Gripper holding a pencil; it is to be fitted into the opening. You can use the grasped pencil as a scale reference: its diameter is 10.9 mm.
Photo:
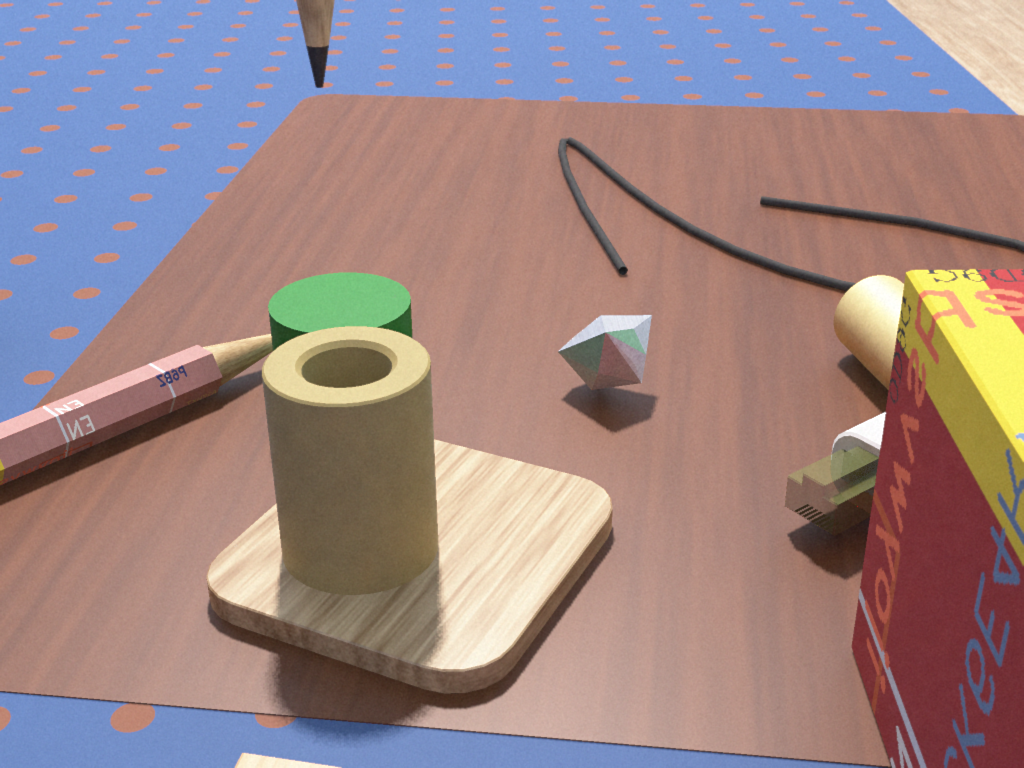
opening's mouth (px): (346, 362)
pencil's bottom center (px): (319, 86)
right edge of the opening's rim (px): (391, 359)
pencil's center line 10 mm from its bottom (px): (316, 15)
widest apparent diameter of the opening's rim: 91 px
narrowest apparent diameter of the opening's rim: 42 px
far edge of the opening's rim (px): (344, 342)
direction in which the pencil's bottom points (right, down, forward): [-0.02, 0.89, 0.45]
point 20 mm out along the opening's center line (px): (337, 246)
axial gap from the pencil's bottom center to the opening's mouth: 44.7 mm
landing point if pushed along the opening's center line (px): (341, 362)
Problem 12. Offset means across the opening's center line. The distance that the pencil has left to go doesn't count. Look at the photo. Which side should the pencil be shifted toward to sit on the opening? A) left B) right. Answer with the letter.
B
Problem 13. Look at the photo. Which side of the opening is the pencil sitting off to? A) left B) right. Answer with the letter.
A
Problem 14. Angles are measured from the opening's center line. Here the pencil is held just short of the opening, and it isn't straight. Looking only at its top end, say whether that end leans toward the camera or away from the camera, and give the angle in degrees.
Away from the camera, 2.2°
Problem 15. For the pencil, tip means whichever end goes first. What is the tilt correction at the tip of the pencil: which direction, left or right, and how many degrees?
Right, 1.9°
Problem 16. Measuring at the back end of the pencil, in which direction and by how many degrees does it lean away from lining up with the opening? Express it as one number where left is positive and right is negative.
-1.9°
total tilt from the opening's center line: 2.9°
